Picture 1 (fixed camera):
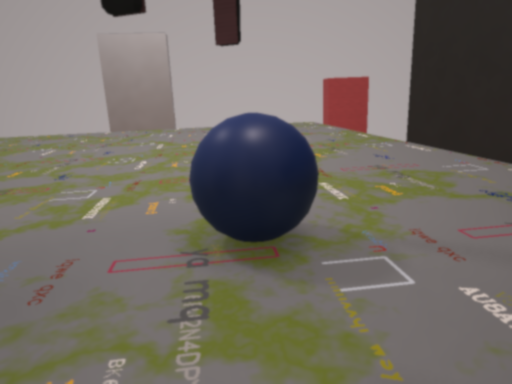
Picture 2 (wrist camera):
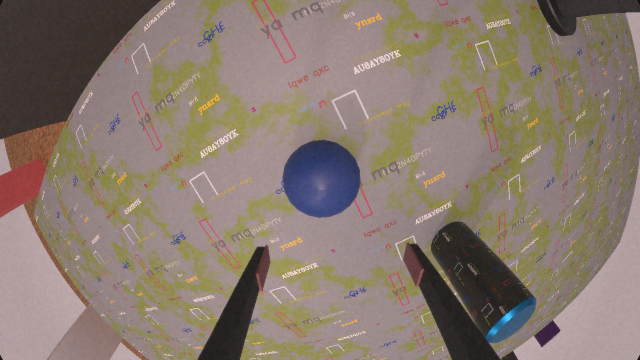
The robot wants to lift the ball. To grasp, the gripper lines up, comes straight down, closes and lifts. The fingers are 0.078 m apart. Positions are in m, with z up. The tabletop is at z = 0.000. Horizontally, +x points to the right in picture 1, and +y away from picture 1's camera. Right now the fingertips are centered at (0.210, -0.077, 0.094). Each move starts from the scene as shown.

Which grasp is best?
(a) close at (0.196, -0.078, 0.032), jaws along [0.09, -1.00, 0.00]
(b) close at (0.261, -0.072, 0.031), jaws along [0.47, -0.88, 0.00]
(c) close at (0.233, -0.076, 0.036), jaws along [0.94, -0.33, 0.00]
(c)

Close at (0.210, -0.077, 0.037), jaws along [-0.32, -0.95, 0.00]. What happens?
It slips out as the fingers close.

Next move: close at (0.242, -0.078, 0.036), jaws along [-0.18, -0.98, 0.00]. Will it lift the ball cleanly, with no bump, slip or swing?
Yes.
